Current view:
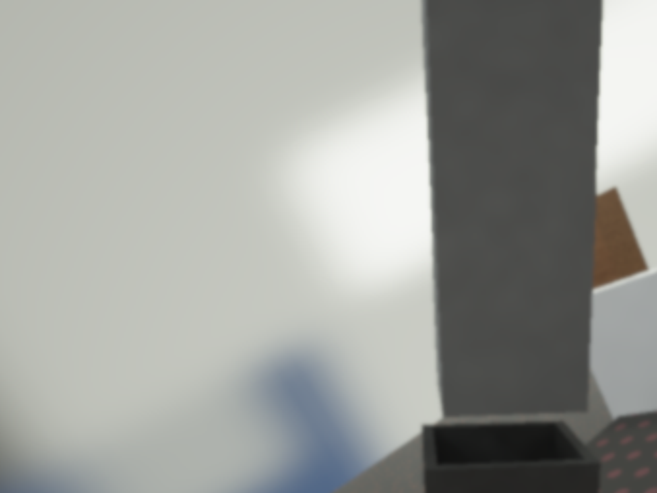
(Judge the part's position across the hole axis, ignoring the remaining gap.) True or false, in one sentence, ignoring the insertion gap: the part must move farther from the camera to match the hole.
False, it must not move farther from the camera.
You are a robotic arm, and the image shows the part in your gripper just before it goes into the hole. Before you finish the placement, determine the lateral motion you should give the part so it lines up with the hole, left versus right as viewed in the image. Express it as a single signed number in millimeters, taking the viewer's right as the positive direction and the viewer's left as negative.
-1.0 mm
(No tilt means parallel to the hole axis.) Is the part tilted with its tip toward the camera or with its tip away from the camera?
It's tilted 2° with its tip away from the camera.
